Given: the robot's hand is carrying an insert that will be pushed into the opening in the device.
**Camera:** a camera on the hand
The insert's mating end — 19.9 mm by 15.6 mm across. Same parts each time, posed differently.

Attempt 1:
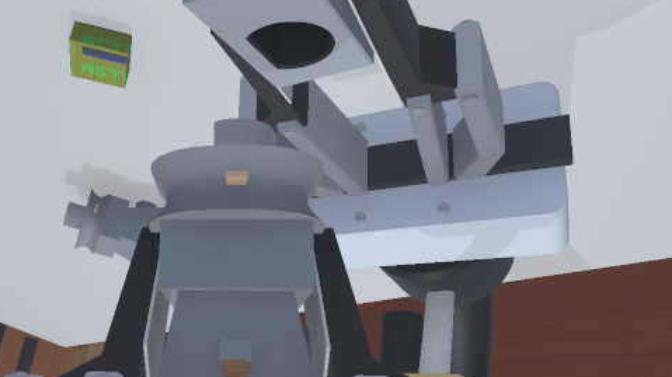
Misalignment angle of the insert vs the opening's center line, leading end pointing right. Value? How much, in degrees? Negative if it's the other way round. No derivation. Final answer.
0
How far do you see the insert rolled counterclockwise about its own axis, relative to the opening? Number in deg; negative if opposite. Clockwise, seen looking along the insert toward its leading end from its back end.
-29
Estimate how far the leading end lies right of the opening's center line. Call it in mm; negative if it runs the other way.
-13.3
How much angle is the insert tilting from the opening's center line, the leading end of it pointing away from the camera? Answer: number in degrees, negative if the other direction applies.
0
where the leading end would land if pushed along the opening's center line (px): [237, 52]

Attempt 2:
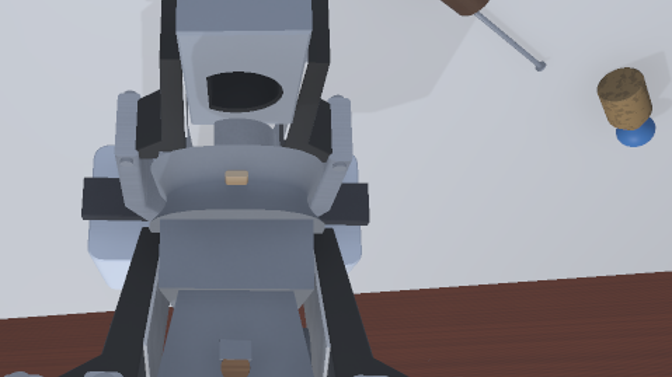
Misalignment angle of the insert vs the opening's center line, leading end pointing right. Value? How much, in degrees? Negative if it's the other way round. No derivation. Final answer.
0
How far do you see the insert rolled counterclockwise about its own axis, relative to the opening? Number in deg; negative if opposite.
0
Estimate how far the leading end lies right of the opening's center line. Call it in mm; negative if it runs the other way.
0.0
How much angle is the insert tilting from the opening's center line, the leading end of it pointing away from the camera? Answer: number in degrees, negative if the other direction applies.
0
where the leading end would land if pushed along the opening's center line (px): [237, 93]

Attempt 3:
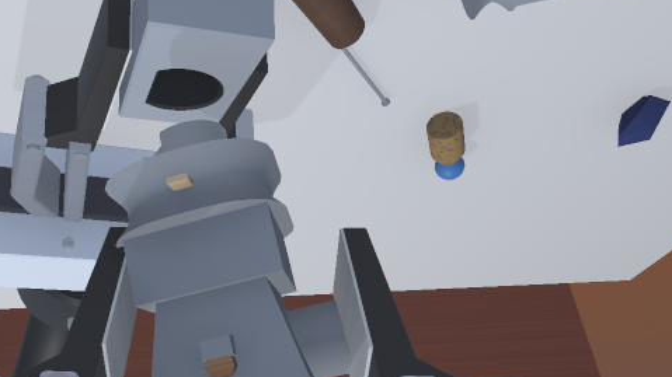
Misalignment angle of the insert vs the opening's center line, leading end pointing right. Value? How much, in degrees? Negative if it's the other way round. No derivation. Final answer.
-12
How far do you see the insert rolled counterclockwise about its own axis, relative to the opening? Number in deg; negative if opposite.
27
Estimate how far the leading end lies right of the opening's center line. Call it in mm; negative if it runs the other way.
2.4
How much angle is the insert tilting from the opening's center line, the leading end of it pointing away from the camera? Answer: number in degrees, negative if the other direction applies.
1
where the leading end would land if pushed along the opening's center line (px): [188, 88]

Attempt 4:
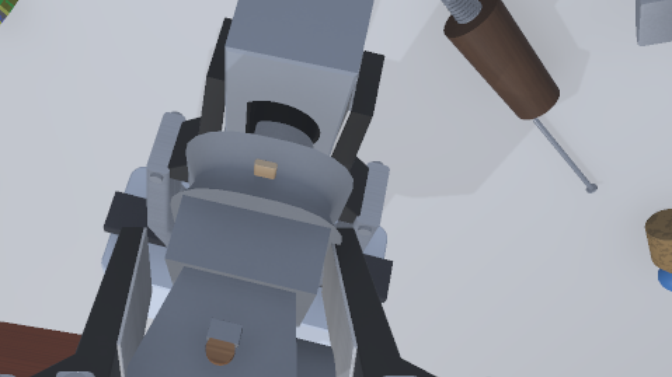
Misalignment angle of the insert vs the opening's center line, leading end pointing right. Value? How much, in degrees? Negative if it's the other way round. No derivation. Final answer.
0
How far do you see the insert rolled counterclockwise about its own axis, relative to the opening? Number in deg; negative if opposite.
0
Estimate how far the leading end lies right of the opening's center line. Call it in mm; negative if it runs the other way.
1.6
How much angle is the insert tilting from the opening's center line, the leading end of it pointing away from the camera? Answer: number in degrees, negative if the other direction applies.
0
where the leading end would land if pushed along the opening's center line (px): [279, 131]

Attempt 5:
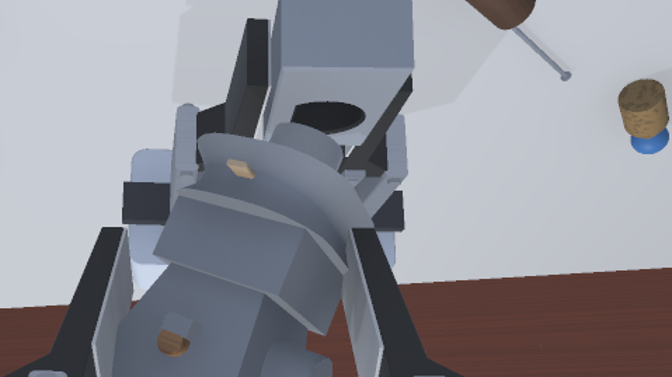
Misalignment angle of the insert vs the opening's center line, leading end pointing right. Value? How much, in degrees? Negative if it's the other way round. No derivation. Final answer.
22
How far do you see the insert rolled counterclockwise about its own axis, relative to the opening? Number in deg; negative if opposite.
28
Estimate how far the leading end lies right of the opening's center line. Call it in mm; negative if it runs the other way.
-3.3
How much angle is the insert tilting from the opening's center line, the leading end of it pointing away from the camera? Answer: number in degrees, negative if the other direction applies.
4
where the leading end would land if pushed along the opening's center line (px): [306, 110]

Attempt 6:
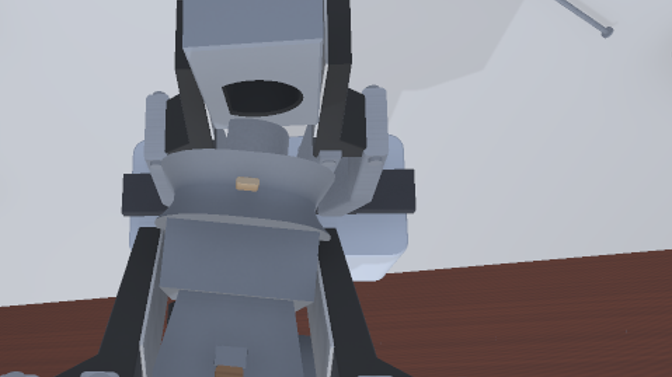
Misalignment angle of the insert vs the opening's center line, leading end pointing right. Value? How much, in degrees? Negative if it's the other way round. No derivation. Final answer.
5
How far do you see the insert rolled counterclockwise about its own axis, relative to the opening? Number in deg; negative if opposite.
-7
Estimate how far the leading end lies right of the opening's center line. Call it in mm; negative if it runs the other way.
-1.4
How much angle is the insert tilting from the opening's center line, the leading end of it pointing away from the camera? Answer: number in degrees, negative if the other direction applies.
0
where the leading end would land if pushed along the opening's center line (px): [250, 102]

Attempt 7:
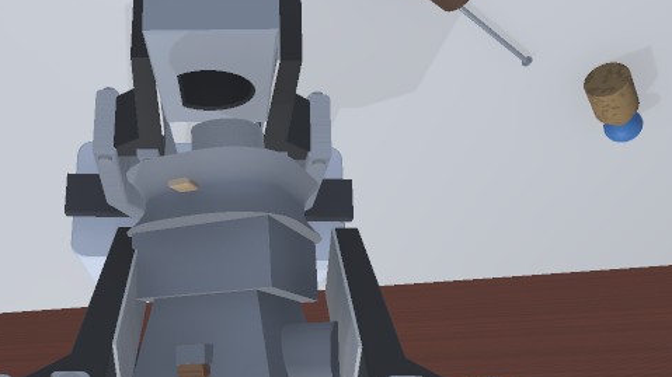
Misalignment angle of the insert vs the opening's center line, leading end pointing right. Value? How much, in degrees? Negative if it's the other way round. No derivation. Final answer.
-3
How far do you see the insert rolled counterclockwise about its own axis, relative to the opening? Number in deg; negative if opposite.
23
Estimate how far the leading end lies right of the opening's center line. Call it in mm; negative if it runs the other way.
4.1
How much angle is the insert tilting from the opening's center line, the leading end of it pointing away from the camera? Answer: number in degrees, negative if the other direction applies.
-1
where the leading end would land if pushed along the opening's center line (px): [225, 91]

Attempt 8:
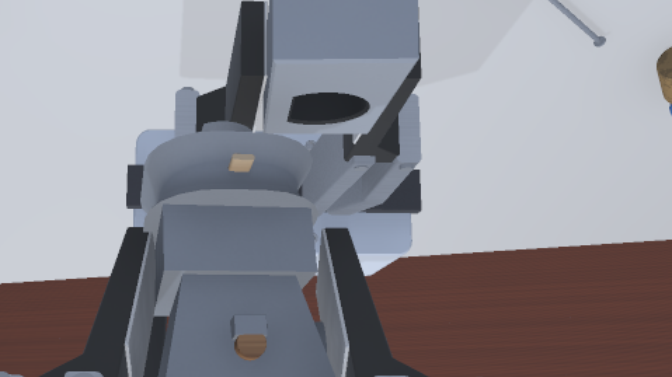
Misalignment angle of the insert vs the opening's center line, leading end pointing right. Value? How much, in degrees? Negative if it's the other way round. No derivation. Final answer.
-4
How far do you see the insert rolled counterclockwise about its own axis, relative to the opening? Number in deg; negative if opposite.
-11
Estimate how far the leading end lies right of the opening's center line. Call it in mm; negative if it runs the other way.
-25.9
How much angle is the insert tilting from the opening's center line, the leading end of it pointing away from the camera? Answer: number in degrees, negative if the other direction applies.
14
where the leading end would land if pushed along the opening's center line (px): [219, 124]
